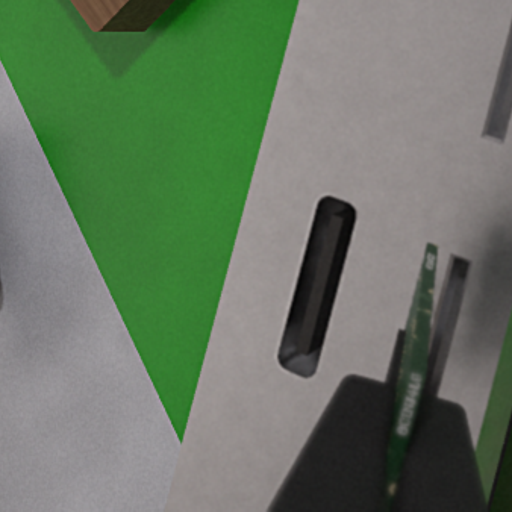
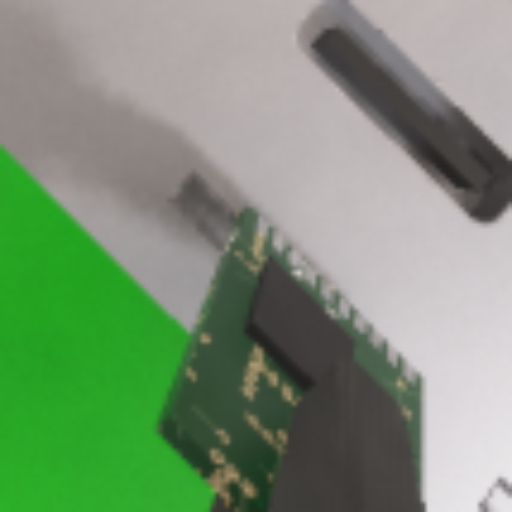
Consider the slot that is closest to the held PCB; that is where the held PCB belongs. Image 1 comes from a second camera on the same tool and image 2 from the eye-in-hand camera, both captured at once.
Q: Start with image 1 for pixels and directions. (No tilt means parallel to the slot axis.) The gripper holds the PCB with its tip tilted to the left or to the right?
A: The tip is tilted to the left.
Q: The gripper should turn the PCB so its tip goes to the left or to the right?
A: So the tip goes to the right.
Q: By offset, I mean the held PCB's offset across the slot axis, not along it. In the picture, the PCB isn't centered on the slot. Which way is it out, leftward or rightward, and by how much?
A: Leftward, 0.9 mm
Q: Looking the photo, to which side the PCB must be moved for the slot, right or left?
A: Right
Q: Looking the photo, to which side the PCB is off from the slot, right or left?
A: Left
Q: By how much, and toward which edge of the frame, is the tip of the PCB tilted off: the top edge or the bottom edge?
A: 4° toward the top edge
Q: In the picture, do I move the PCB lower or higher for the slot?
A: Move it lower in the picture.
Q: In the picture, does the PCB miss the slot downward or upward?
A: It misses upward in the picture.
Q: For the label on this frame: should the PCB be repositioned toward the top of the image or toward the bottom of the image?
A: Bottom
